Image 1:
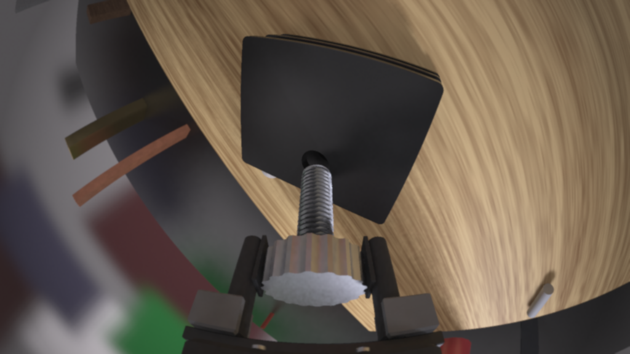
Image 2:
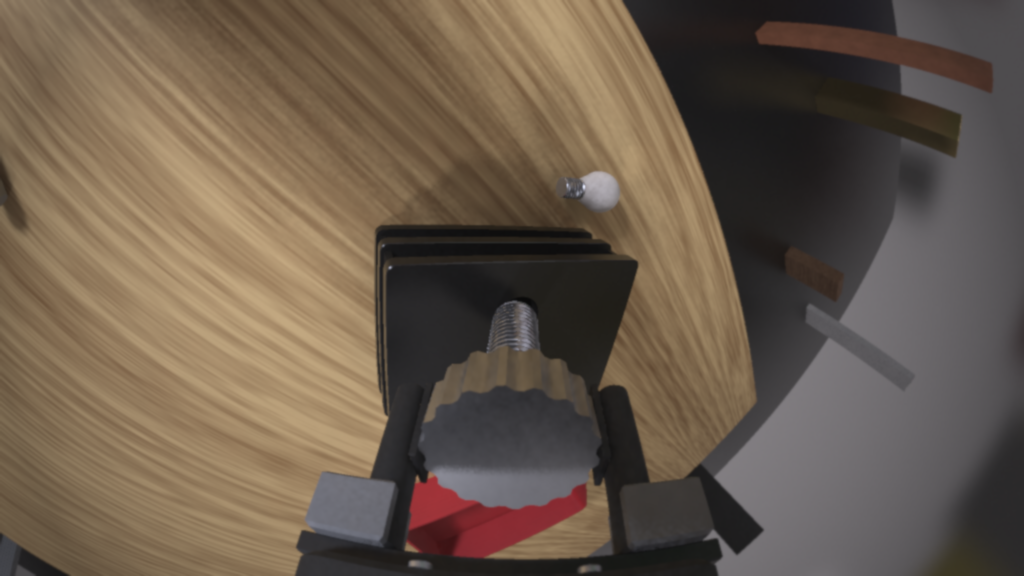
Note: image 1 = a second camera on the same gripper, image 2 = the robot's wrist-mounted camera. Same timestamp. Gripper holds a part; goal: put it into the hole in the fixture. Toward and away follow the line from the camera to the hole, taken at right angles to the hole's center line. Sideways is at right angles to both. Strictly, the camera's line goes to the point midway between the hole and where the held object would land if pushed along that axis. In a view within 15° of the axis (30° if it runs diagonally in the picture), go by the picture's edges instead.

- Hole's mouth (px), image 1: (315, 164)
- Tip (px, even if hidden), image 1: (316, 174)
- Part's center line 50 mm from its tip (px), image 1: (315, 238)
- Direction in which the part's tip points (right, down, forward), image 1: [0.02, -0.67, 0.74]
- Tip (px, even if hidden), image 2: (514, 320)
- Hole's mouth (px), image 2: (517, 317)
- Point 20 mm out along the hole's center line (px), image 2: (537, 341)
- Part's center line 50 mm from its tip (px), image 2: (512, 389)
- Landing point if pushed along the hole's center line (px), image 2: (508, 313)
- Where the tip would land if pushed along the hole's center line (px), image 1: (320, 170)
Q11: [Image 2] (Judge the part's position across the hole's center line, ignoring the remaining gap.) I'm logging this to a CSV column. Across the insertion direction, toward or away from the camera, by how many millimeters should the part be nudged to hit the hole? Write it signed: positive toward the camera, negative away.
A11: -5
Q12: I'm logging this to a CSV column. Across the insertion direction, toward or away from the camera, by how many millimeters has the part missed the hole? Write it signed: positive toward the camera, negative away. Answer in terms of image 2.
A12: 5
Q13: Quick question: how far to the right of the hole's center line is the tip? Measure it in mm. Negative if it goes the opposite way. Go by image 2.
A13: -2
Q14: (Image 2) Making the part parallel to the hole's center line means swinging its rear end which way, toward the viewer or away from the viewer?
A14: Away
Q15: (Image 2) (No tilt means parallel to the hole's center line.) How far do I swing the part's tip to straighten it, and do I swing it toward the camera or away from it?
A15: 20.5°, toward the camera
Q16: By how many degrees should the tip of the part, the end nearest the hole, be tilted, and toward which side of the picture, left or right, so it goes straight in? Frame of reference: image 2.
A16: 17.0° to the left
